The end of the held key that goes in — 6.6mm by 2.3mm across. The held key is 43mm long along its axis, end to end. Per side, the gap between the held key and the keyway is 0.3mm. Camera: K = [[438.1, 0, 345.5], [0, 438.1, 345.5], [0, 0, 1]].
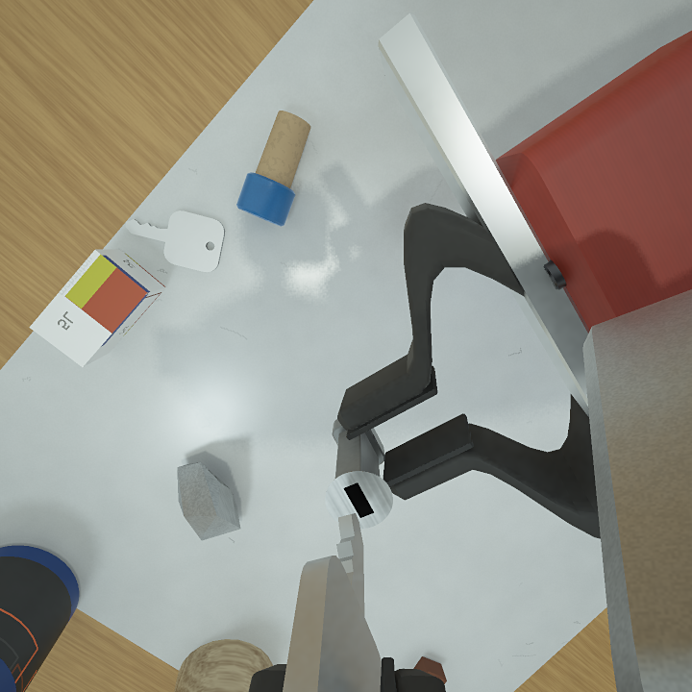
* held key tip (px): [351, 519]
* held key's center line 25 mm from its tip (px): [348, 660]
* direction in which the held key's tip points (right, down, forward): [0.03, -0.30, 0.95]
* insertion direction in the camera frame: [0.03, -0.30, 0.95]
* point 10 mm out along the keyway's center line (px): [359, 539]
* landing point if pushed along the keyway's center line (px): [351, 500]
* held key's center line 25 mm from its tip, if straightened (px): [348, 660]

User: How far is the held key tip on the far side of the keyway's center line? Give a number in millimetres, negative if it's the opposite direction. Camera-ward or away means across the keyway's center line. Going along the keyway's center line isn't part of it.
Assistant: -0.1

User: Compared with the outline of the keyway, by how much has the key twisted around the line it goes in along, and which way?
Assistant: Clockwise, 8°.

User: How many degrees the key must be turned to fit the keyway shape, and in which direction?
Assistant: 8° counterclockwise

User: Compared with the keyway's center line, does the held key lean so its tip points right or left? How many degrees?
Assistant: 0°
